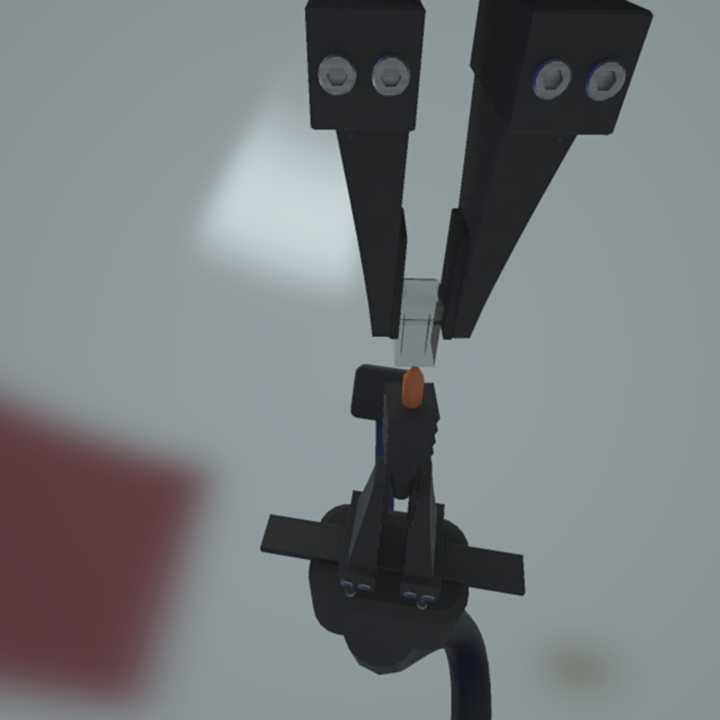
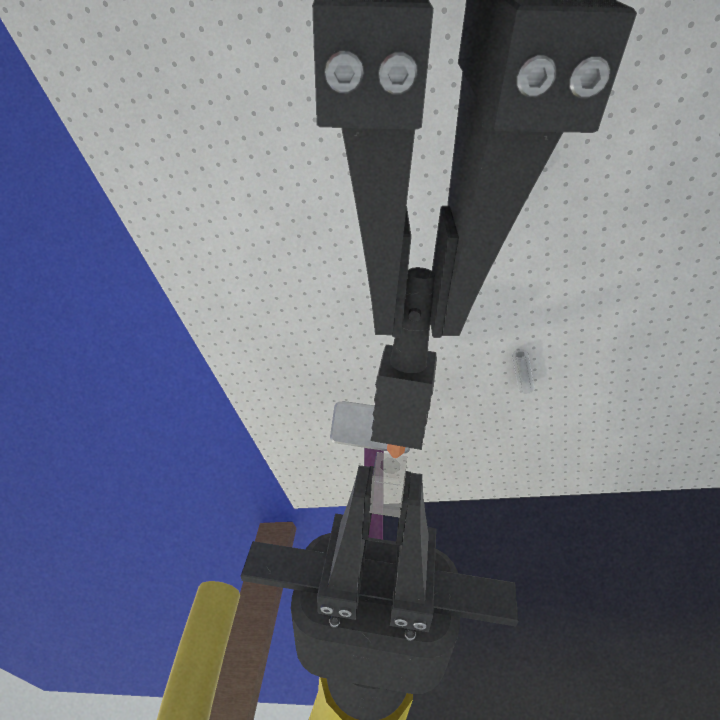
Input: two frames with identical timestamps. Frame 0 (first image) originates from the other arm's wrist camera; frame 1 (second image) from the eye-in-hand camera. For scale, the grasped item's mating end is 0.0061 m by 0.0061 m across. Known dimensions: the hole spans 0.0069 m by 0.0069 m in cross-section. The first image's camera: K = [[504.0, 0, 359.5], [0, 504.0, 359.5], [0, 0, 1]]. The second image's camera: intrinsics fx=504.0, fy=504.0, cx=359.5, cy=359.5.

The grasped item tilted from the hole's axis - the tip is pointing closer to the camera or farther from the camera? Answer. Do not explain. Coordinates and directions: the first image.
Closer

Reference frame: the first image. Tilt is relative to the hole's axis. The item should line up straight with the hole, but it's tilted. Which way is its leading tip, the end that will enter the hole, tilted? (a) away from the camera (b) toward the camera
b

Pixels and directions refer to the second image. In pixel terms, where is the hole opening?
(390, 465)

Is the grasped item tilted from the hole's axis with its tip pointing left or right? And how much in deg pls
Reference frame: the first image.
1° left

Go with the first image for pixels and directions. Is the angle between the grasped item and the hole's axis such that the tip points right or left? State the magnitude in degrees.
1° left

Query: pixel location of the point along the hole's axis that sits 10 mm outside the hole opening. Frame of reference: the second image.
(392, 447)

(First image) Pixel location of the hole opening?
(412, 354)

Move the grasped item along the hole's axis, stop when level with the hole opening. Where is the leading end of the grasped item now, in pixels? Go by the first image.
(416, 354)

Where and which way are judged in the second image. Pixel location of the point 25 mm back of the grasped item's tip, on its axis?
(402, 406)

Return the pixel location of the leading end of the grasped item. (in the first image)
(415, 369)

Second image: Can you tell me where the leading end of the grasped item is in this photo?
(395, 455)

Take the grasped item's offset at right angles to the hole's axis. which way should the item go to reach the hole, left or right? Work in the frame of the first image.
left

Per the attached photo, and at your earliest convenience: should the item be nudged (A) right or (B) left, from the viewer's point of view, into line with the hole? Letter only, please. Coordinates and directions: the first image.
B

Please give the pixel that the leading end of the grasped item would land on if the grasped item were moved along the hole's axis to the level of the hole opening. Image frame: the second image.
(393, 466)

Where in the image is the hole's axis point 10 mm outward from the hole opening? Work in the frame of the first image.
(409, 378)

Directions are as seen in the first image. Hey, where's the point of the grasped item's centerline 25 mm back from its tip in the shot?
(409, 420)

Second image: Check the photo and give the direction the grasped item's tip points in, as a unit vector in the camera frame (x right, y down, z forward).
[-0.04, 0.74, 0.67]

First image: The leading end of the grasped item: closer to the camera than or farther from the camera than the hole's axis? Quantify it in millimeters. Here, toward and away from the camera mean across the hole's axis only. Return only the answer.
0.2 mm farther

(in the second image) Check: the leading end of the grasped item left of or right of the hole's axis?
Right

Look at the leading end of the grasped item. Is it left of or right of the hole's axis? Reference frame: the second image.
Right
